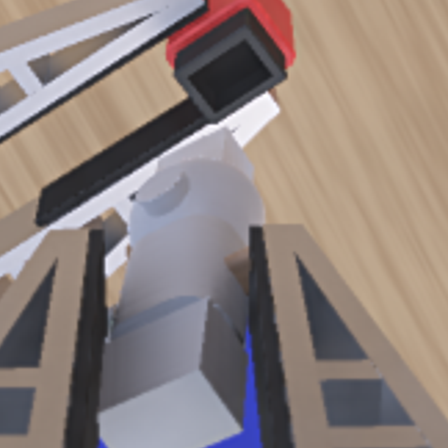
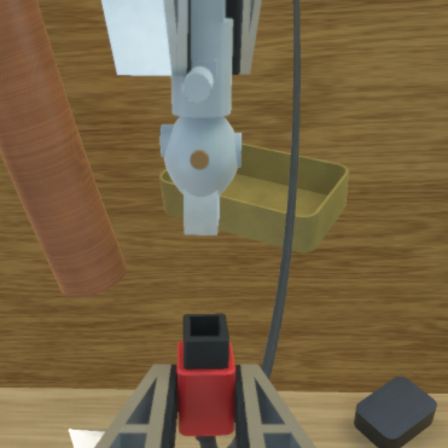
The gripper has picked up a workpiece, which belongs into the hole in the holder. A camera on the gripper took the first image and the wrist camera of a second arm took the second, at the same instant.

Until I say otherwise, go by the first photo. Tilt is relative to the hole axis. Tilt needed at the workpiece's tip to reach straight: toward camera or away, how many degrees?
Away, 2°
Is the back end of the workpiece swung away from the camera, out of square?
Yes
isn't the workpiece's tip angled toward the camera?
yes
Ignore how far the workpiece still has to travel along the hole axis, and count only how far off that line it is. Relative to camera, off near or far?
Far
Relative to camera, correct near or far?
Near
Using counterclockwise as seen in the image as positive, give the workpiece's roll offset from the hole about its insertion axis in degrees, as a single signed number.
-5
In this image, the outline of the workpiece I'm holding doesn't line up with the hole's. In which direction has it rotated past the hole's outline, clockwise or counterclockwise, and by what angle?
Clockwise, 5°.
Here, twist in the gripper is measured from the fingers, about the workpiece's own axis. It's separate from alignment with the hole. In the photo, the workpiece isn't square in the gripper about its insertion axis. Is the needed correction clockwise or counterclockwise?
Clockwise
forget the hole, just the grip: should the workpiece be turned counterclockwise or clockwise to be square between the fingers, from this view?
clockwise
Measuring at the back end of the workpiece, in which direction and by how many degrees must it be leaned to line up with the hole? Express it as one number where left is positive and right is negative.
-3°
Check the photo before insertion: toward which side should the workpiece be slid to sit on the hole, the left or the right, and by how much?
The right, 2.9 mm
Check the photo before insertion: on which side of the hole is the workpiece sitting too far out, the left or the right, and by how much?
The left, 2.9 mm
